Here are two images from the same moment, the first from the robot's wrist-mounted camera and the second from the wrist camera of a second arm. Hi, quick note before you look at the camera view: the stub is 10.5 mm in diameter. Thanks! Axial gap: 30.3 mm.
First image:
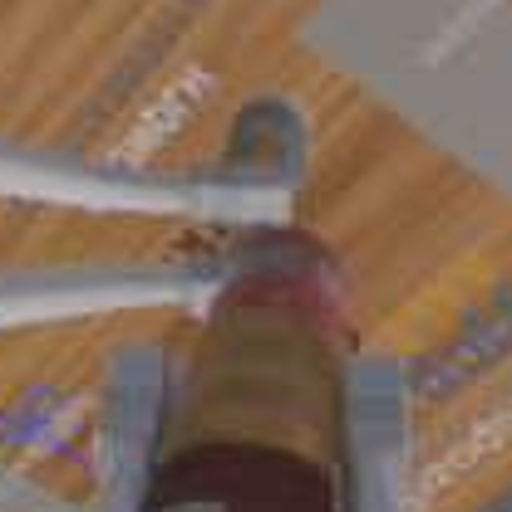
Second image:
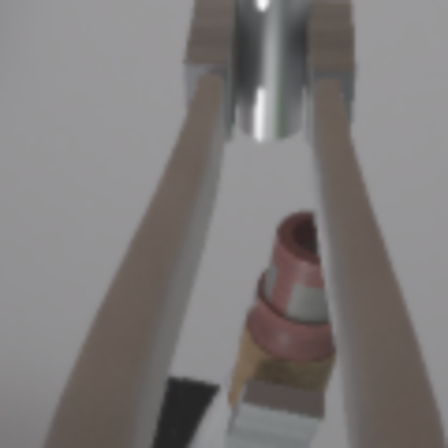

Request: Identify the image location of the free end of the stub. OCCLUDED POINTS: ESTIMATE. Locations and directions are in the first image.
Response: x=251, y=263
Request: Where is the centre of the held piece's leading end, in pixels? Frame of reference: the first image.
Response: x=287, y=277
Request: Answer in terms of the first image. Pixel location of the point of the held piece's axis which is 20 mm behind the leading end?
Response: x=271, y=356
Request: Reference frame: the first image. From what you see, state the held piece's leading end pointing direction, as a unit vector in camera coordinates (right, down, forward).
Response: [0.11, -0.44, 0.89]
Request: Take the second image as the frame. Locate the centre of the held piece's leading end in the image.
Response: x=321, y=236
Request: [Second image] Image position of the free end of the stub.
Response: x=269, y=120
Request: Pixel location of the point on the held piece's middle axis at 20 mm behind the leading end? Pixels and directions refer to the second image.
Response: x=299, y=312
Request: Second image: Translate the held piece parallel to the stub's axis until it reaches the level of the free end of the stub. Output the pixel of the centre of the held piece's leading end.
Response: x=331, y=102
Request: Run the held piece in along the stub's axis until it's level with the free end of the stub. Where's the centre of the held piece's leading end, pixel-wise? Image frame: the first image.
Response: x=290, y=210
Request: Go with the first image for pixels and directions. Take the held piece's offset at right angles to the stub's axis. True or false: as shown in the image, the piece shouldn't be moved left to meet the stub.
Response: False
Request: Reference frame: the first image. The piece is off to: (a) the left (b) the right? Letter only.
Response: b
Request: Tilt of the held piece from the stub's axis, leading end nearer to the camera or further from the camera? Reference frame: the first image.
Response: Nearer
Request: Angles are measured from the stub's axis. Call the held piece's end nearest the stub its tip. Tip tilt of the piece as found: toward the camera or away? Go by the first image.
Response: As found, the tip is tilted 8.7° toward the camera.
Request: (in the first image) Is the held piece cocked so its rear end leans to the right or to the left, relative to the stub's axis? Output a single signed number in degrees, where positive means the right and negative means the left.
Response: -4.0
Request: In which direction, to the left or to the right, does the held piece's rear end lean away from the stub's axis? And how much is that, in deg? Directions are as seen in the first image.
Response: 4.0° left
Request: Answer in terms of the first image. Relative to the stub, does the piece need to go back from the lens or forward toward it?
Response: Back from the lens, 10 mm.
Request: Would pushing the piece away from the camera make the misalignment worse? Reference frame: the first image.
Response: No
